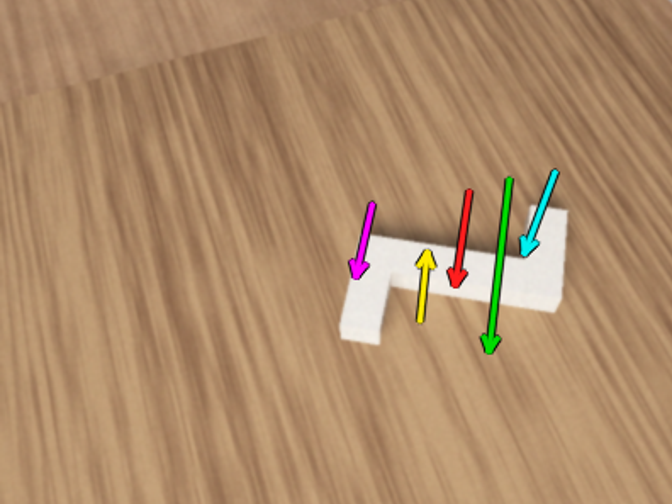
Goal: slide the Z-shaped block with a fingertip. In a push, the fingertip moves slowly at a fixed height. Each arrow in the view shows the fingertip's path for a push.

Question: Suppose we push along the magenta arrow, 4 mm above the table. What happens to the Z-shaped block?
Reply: It slides, and turns counterclockwise by about 25° (seen from above).
